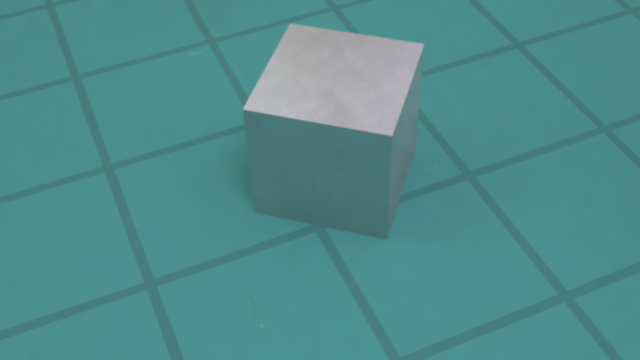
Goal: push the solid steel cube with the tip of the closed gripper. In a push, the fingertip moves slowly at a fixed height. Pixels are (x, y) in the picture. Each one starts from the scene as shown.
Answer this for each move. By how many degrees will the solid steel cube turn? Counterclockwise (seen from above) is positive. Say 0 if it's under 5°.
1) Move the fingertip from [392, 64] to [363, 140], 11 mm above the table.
-23
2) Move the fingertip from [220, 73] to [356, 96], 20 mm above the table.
-39
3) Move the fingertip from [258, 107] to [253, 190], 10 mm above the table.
14
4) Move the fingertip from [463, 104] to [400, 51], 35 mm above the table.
24
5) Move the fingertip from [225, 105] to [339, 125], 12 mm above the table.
-25
